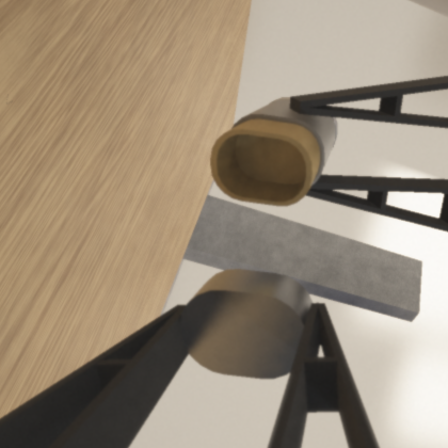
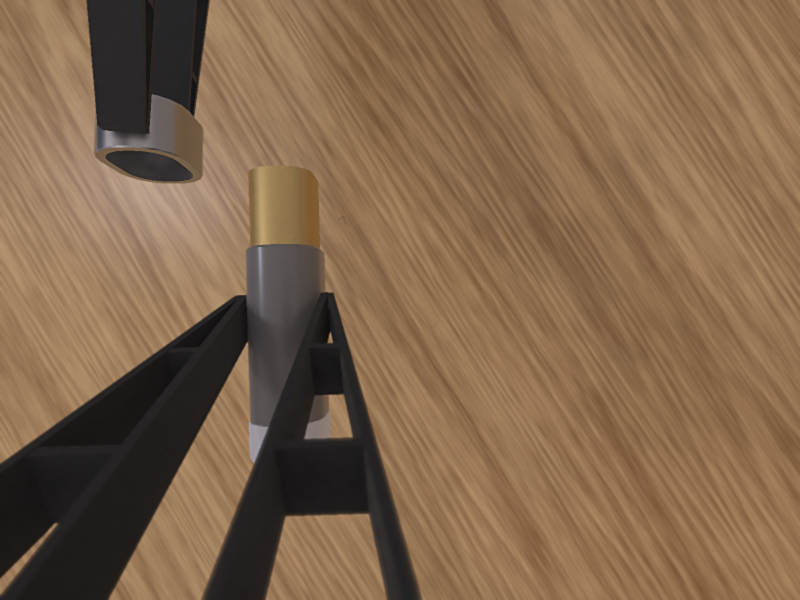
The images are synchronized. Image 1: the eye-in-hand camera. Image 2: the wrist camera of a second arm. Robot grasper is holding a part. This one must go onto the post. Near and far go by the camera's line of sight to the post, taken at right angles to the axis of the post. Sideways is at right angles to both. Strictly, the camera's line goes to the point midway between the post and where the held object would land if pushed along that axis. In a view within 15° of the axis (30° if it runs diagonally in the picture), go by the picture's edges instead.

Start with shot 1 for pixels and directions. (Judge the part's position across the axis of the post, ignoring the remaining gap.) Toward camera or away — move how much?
30 mm toward the camera.
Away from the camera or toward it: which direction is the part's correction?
Toward the camera.
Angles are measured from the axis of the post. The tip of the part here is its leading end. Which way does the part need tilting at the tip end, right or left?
Left
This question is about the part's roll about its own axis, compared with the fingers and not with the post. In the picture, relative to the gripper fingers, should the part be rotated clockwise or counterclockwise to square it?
It should be rotated counterclockwise.
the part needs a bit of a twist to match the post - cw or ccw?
cw
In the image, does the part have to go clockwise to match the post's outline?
Yes.
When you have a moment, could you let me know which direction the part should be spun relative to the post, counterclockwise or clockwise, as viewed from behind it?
Clockwise
